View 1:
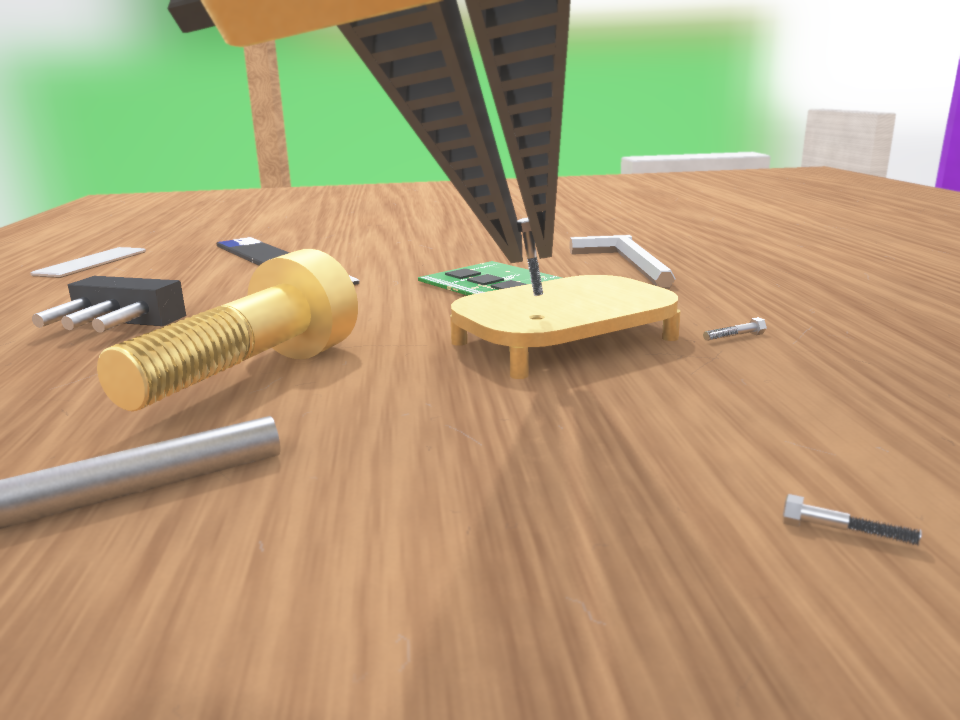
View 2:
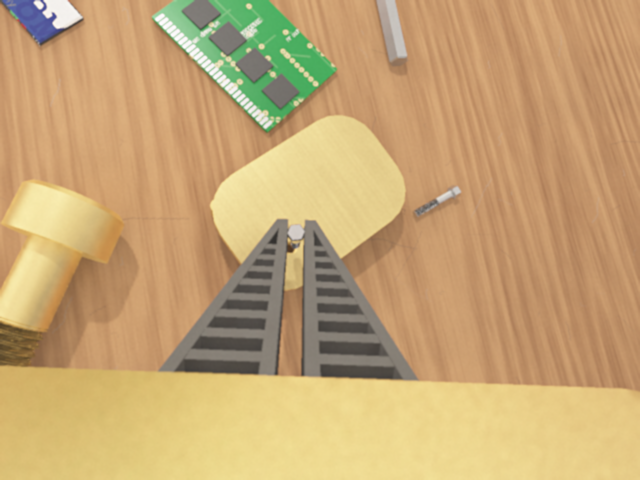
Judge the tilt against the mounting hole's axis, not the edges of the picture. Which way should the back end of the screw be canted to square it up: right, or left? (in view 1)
It should be canted right.
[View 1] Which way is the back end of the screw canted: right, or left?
It's canted left.
